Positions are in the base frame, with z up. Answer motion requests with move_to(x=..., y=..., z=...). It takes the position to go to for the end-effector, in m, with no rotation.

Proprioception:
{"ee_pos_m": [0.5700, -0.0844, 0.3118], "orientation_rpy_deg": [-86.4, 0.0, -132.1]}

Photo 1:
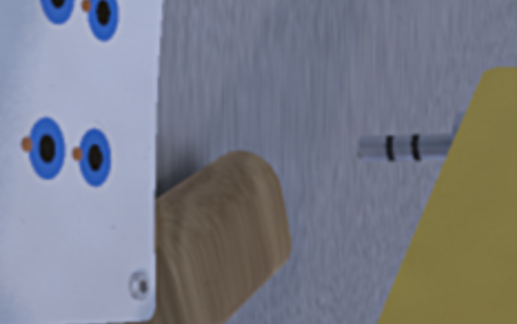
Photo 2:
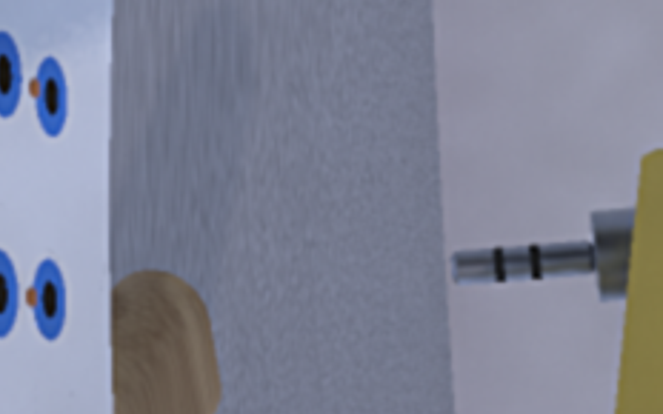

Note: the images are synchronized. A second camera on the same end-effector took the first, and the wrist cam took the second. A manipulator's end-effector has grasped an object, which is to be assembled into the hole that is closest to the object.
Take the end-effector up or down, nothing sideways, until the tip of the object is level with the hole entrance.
move_to(x=0.5700, y=-0.0844, z=0.2702)
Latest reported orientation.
[-86.4, 0.0, -132.1]
